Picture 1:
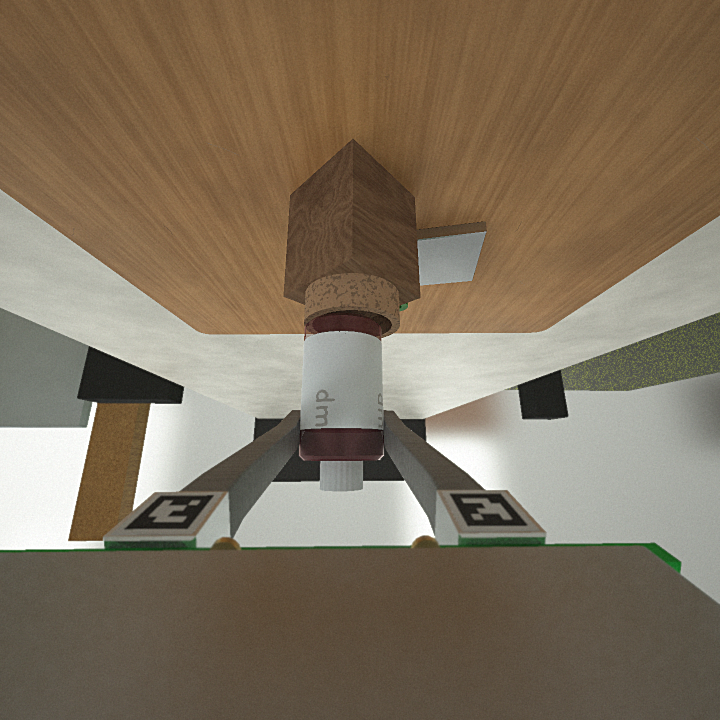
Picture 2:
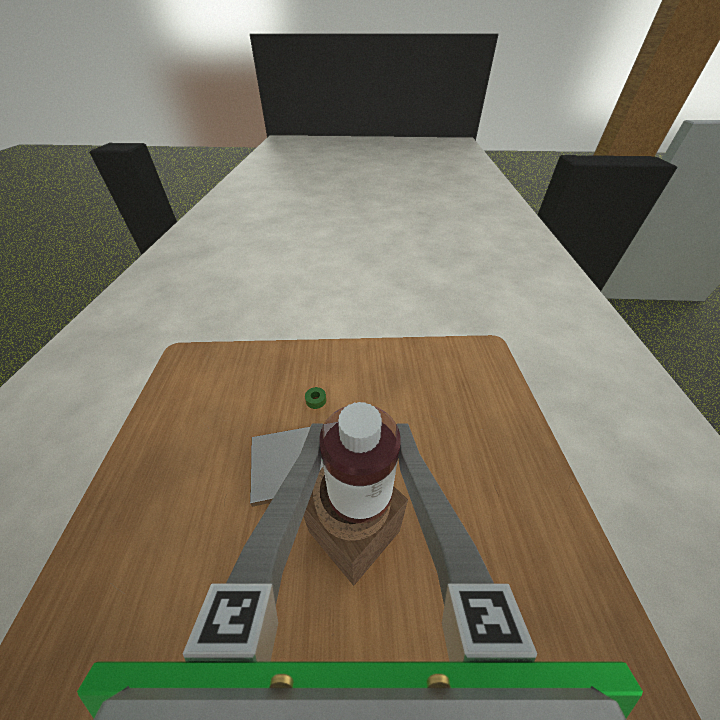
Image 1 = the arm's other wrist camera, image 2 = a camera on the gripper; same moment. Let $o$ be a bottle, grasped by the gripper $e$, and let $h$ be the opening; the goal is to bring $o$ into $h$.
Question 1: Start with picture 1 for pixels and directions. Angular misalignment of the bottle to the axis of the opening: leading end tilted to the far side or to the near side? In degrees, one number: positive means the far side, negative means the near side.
0
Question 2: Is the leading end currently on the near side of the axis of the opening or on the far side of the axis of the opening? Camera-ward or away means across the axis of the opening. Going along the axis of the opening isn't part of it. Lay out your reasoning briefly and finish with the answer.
Picture 1: leading end at (343, 326), opening at (352, 326)
Picture 2: leading end at (360, 491), opening at (352, 488)
Let g be the gap along the axis, d the offset away from picture 1's camera, and s the offset to the right in picture 1
s ≈ -4.5 mm
In picture 1 it looks 0.1 mm out along the axis: 0.93 g + 0.37 d + 0.01 s = 0.1
In picture 2 it looks -1.5 mm out along the axis: 0.39 g + 0.92 d + 0.06 s = -1.5
Solving: g = 0.8 mm, d = -1.7 mm
So: near side
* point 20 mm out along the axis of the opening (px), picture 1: (352, 365)
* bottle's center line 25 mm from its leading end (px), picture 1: (342, 375)
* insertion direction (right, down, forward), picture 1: [0.00, -0.96, 0.27]
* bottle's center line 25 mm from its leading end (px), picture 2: (360, 472)
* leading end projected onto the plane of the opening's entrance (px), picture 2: (360, 491)
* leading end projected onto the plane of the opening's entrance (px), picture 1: (343, 325)
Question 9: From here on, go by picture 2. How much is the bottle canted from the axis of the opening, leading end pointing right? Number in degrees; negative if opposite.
0
